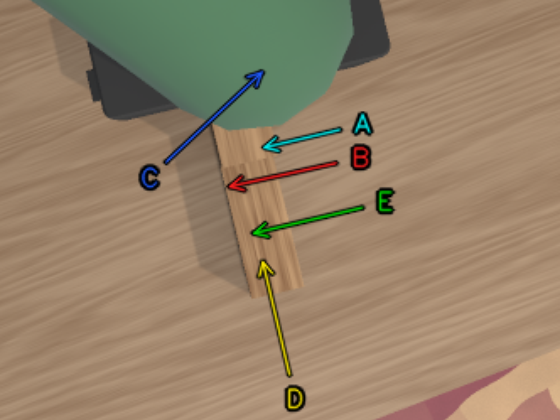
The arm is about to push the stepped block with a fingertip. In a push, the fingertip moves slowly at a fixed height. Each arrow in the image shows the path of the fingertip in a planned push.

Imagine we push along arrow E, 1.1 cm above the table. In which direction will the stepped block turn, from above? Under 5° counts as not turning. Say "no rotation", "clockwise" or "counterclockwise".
clockwise
